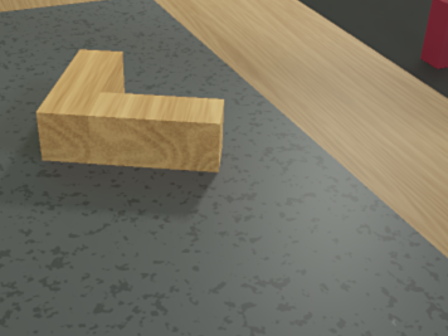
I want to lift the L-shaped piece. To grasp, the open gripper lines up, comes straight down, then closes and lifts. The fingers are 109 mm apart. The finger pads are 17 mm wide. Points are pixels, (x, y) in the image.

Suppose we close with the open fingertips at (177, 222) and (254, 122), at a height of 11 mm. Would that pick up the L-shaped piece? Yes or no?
No
